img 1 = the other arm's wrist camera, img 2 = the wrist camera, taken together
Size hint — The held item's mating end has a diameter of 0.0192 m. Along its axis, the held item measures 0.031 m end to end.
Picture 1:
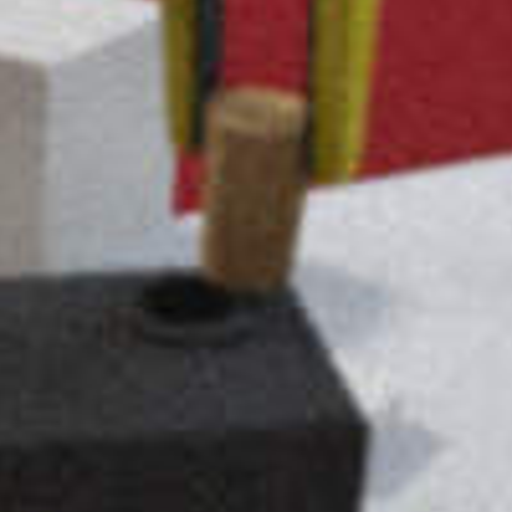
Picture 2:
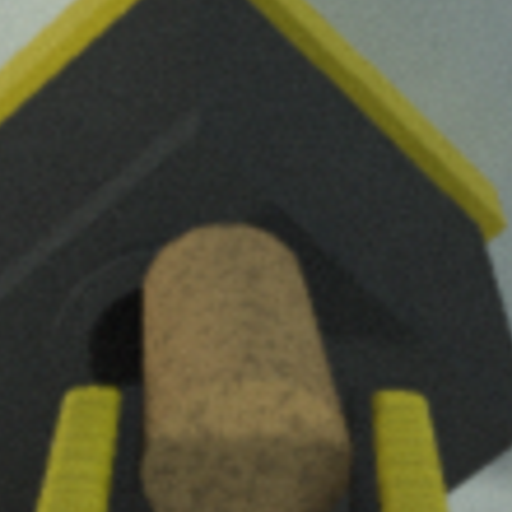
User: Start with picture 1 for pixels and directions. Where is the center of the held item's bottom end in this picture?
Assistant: (246, 266)

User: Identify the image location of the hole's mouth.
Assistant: (187, 300)

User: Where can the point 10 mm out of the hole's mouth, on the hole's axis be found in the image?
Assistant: (189, 252)

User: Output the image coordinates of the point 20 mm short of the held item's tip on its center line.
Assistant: (258, 170)

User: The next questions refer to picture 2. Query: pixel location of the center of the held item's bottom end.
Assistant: (223, 294)

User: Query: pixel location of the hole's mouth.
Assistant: (171, 354)

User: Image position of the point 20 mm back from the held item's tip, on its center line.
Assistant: (238, 398)

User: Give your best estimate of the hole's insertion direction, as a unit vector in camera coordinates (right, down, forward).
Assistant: [-0.03, -0.44, 0.90]

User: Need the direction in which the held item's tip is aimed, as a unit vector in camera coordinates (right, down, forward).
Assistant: [-0.09, -0.44, 0.89]

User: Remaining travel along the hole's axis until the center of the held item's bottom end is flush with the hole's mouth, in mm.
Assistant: 4.4 mm

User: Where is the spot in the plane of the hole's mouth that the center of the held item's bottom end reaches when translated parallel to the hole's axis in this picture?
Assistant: (223, 273)

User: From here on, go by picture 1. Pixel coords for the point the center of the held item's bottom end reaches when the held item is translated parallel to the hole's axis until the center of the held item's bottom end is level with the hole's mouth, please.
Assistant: (245, 287)

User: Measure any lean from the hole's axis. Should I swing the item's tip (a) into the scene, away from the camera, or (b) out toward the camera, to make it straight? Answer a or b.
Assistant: b

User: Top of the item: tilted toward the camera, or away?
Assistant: Toward

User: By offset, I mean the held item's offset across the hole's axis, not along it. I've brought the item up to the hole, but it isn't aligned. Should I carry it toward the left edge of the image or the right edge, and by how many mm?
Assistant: The left edge, 10.7 mm

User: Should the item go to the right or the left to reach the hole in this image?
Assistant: The left

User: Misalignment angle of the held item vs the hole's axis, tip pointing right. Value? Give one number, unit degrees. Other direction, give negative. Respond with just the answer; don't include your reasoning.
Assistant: -2.7

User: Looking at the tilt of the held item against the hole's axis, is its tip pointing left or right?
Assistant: Left

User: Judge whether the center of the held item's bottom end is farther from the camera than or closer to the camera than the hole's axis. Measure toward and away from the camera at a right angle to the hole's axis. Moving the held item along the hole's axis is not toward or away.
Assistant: Farther
